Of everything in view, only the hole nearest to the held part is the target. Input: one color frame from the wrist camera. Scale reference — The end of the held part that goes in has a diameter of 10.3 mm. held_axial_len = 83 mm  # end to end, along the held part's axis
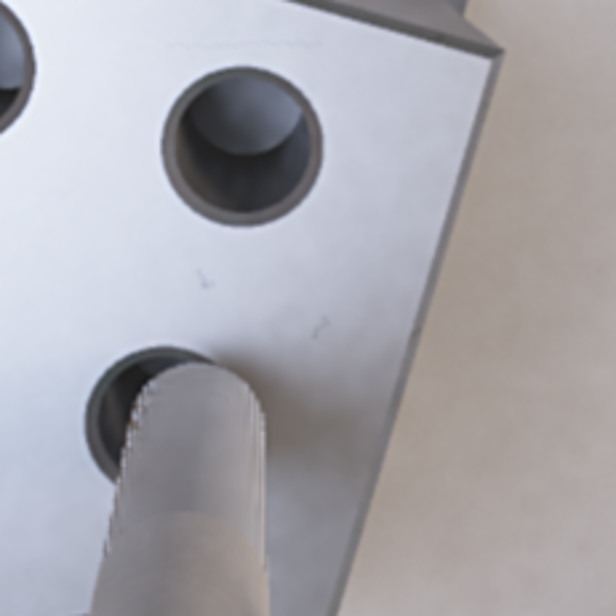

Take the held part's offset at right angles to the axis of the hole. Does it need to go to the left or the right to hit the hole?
left

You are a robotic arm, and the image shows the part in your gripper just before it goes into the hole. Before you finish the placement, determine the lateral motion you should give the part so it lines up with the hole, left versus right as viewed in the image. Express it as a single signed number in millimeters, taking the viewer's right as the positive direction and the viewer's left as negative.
-2.8 mm

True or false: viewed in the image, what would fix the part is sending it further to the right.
False

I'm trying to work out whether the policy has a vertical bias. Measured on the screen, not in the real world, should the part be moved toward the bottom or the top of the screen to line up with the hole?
Bottom

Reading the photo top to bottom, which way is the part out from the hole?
Toward the top

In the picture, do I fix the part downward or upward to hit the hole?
Fix it downward in the picture.
